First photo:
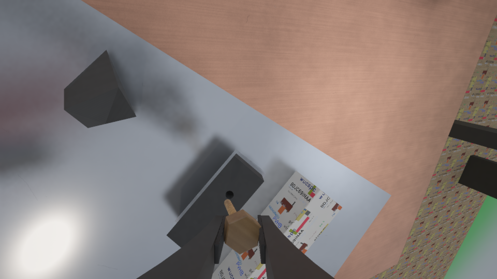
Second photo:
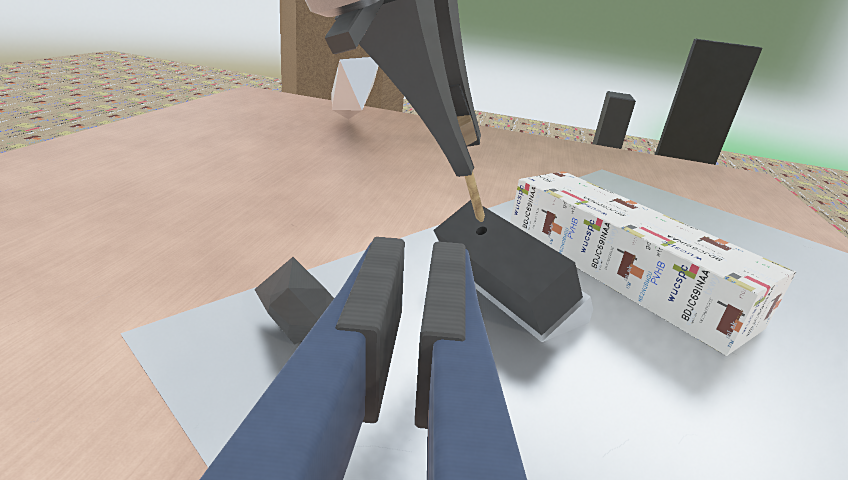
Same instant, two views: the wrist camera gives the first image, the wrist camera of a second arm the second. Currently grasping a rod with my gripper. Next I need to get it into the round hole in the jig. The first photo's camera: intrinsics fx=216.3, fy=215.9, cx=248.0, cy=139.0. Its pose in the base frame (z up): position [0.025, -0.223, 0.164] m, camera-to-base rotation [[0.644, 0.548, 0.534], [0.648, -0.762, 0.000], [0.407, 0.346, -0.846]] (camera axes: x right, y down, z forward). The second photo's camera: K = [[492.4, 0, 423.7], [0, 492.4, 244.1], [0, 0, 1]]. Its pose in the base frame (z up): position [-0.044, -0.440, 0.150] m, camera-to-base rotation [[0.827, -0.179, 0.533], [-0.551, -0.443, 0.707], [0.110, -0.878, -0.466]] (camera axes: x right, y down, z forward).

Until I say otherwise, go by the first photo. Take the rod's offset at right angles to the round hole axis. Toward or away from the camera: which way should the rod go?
Toward the camera

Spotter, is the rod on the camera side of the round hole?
No

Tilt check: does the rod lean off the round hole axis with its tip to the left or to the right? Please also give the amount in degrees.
Left, 13°

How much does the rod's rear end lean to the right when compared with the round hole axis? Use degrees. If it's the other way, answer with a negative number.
13
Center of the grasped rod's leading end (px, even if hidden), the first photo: [227, 201]
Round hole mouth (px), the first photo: [229, 194]
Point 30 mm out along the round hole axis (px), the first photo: [225, 207]
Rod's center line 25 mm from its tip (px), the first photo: [232, 213]
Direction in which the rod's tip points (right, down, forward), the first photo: [-0.23, 0.00, 0.97]
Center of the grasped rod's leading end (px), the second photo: [481, 221]
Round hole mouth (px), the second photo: [481, 230]
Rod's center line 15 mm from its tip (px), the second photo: [475, 196]
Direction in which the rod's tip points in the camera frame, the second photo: [0.29, 0.81, 0.52]
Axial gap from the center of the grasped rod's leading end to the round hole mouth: 8.6 mm
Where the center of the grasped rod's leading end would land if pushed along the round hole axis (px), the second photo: [485, 231]
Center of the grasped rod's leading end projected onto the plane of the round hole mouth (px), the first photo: [228, 198]

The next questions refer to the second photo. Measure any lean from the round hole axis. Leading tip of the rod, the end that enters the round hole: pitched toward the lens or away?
Toward the lens

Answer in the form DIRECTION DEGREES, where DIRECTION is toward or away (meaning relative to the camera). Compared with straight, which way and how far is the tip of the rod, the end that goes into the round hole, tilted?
toward 12
